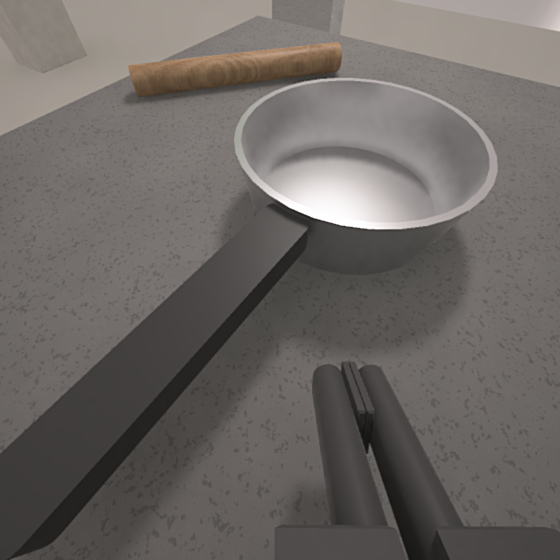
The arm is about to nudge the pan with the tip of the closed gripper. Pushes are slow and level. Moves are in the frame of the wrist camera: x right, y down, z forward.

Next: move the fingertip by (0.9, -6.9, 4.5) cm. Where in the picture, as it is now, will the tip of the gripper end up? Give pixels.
(342, 203)

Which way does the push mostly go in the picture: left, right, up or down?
up

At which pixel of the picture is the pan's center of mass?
(341, 189)

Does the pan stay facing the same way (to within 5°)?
Yes.
